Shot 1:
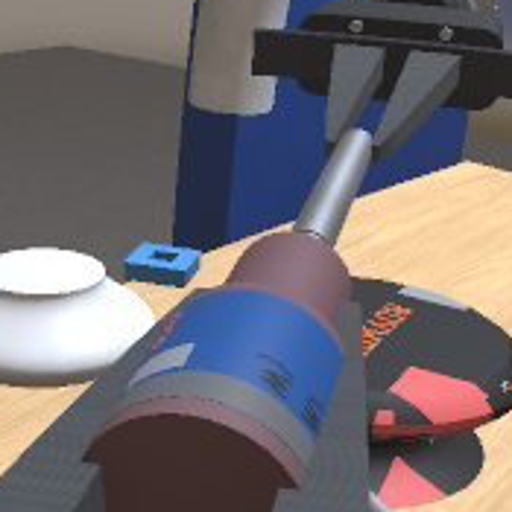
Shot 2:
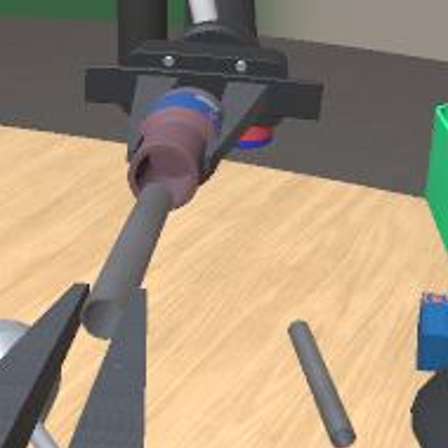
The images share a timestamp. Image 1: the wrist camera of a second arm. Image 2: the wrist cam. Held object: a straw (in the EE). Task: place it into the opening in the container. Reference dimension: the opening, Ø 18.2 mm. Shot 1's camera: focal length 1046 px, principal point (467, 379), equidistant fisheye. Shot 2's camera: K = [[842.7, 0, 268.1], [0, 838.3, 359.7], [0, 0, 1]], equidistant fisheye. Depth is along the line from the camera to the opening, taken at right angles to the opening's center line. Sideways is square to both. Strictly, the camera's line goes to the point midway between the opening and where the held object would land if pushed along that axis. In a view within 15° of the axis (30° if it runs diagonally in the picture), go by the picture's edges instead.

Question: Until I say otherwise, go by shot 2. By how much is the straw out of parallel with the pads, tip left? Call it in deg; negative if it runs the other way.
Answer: 0
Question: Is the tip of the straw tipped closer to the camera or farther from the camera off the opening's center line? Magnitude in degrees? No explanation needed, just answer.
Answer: 0 degrees
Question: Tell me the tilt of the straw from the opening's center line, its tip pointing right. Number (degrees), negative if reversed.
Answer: 0
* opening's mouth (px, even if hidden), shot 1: (292, 287)
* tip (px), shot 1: (306, 251)
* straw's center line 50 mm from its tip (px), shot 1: (341, 179)
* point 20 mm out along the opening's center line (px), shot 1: (310, 249)
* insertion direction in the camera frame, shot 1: [-0.03, 0.48, -0.88]
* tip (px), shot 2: (156, 198)
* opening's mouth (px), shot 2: (163, 177)
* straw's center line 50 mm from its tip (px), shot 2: (127, 262)
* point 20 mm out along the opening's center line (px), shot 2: (153, 196)
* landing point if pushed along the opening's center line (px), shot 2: (165, 179)
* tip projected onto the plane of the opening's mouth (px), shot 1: (288, 289)
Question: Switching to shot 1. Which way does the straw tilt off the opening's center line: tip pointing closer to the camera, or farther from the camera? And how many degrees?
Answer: 0 degrees
